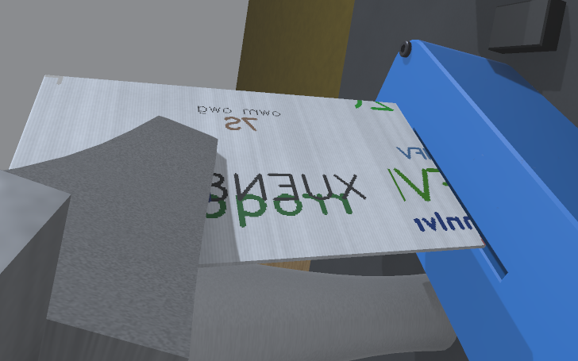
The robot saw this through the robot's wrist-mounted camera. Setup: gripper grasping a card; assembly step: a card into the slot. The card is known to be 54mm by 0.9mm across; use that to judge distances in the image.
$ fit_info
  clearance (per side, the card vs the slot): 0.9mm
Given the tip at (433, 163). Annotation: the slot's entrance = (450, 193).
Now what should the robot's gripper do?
Tilt the card's tail end 4.8° toward the top of the picture and 4.2° nearer to the camera, pivoting on its tip. Shift the card 7.3 mm toward the bottom of the picture and 6.2 mm further from the camera. Then guide it straight in.
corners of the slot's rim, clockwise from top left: (413, 129), (506, 272), (500, 280), (410, 136)
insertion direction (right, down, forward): [0.87, 0.11, 0.47]
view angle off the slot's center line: 51.0°
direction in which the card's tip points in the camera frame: [0.91, 0.02, 0.41]
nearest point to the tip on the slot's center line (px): (416, 190)
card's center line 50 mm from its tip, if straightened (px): (232, 139)
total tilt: 6.3°
